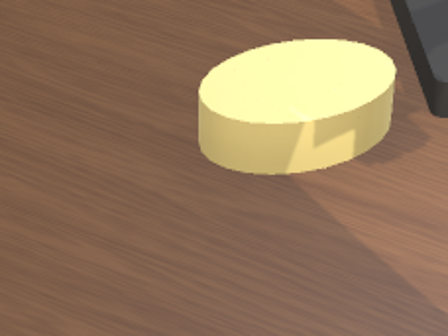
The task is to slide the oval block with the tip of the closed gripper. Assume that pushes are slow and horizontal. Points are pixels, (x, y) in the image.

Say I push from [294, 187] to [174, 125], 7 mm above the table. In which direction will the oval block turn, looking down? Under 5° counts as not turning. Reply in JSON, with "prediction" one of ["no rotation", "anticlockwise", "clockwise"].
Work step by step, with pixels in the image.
In the image, it goes mostly left.
The center of mass is at [297, 104]. Projected to the push's height, it's at [296, 116].
The push's line passes below the center of mass.
Pushing left, below the center of mass, turns it clockwise.
Answer: {"prediction": "clockwise"}
